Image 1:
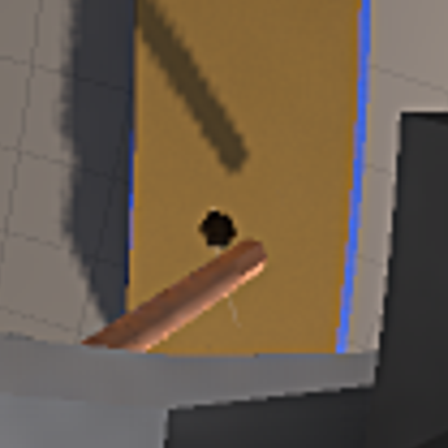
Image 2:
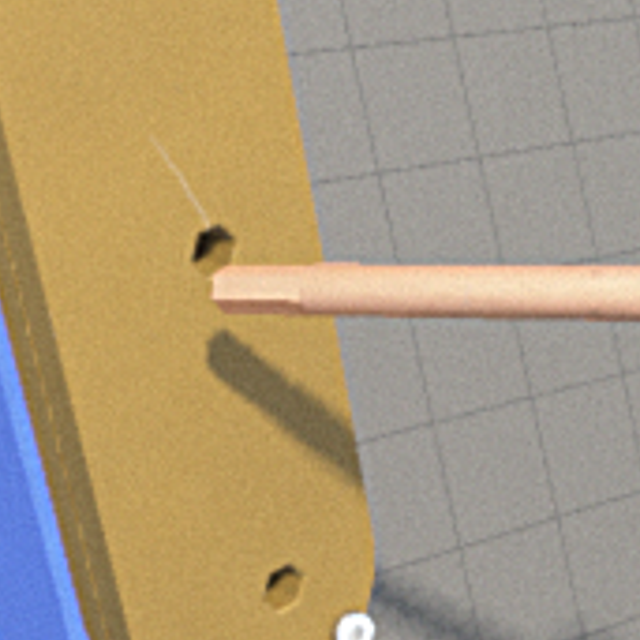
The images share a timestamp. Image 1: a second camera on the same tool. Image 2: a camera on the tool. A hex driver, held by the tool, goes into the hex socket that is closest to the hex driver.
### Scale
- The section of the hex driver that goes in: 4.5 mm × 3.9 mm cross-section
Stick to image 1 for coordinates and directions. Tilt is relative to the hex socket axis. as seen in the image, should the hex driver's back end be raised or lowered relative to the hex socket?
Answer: it should be raised.

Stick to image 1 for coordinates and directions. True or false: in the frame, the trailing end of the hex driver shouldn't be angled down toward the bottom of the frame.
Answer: True

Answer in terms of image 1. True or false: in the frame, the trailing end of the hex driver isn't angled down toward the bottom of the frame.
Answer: False

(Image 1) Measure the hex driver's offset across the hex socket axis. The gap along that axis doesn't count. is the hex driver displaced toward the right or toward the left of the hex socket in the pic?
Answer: toward the right

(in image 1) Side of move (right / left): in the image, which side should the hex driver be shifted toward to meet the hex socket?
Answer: Left

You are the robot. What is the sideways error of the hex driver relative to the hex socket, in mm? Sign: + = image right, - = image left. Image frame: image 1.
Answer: +5.6 mm

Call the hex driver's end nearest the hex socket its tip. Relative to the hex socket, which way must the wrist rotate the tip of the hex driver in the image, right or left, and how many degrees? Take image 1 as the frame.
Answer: Left, 18 degrees

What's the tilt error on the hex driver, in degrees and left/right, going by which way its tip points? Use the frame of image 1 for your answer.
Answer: 18° right

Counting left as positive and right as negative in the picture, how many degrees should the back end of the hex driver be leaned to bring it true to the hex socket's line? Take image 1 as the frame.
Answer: -18°
